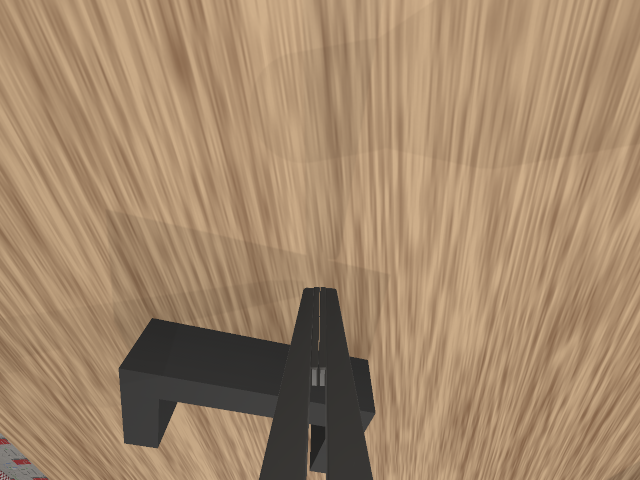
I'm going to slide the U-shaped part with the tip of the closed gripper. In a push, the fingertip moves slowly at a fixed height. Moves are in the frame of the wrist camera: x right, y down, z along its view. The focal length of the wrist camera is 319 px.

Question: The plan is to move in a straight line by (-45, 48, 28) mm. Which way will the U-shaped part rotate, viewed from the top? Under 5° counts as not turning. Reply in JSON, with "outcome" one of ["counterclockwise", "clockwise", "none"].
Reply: {"outcome": "counterclockwise"}
